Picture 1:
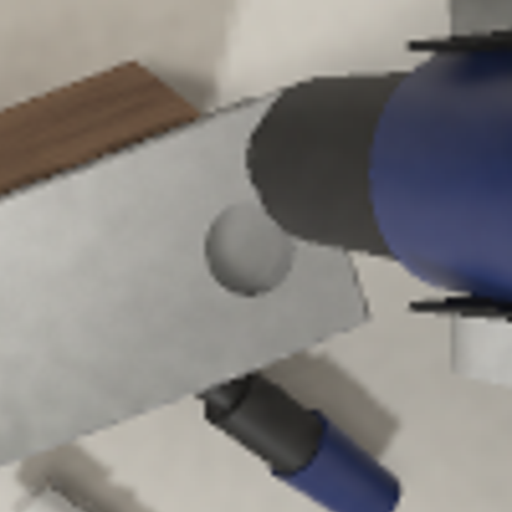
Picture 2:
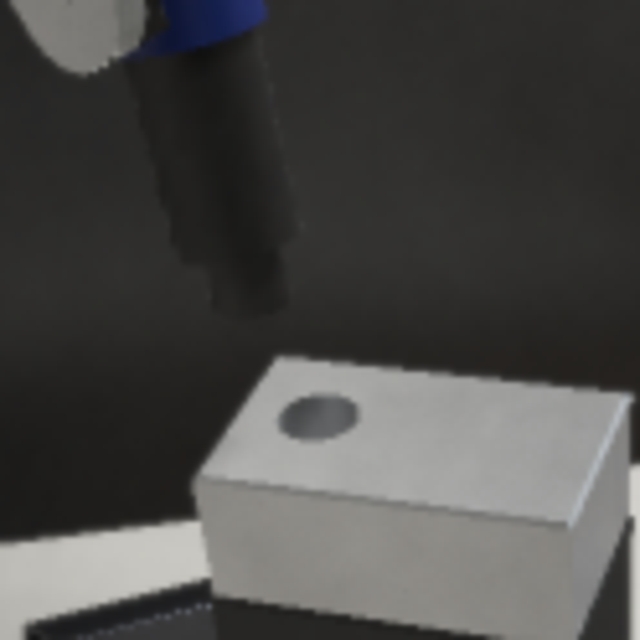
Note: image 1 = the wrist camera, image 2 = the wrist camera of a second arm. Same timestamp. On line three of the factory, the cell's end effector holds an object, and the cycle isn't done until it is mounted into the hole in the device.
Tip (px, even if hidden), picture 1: x=286, y=157
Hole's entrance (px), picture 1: x=250, y=248
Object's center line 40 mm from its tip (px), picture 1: x=493, y=172
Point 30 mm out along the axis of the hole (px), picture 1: x=310, y=255
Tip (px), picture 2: x=254, y=307
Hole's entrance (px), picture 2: x=318, y=417
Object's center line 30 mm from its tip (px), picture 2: x=199, y=85
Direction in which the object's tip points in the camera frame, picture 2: [0.21, 0.82, 0.53]
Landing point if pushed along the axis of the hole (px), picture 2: x=276, y=455
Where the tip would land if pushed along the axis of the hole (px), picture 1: x=241, y=166
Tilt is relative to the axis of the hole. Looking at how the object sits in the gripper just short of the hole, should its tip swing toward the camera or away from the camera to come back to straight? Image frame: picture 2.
Its tip should swing 12.1° away from the camera.
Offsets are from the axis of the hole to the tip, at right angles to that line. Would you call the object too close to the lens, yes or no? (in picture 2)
Yes
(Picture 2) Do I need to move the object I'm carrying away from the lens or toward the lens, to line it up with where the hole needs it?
I need to move it away from the lens.
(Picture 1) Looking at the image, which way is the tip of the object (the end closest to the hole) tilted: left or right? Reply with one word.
left
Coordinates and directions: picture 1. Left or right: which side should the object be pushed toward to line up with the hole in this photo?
right
